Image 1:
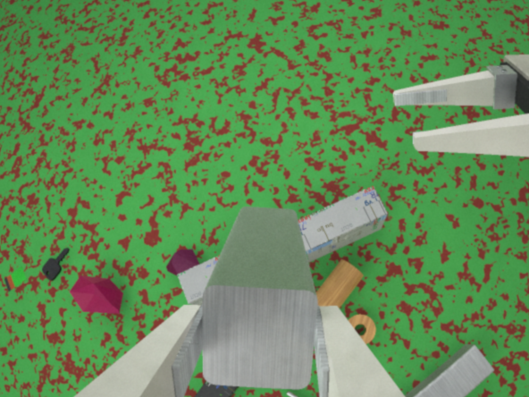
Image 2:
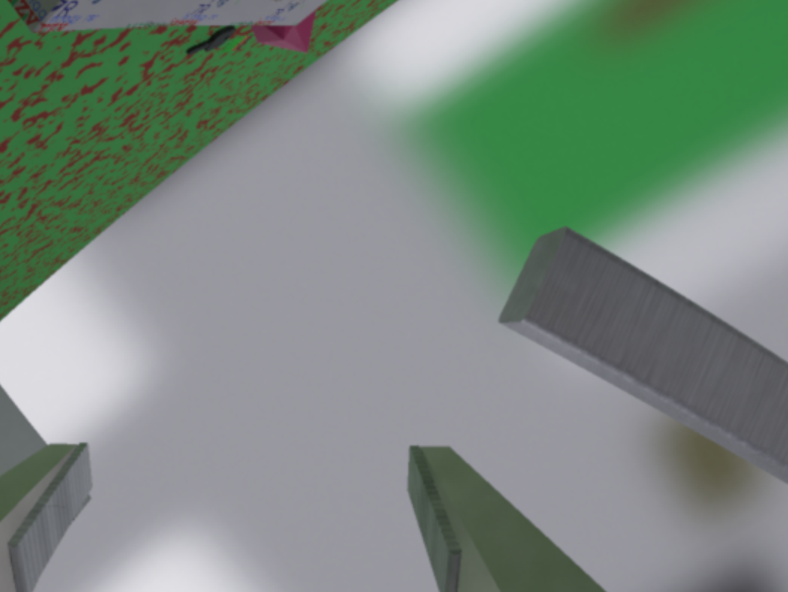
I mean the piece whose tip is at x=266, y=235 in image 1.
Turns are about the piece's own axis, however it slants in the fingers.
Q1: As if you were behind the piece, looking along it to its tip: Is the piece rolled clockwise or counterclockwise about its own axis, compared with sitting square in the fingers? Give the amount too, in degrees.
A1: clockwise, 4°

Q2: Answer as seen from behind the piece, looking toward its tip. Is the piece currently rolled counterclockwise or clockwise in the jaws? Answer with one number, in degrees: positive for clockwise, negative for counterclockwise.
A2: 4

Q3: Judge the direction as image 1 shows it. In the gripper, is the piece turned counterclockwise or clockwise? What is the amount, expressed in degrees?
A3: clockwise, 4°

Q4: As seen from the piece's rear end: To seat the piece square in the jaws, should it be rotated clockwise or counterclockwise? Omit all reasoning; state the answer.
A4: counterclockwise
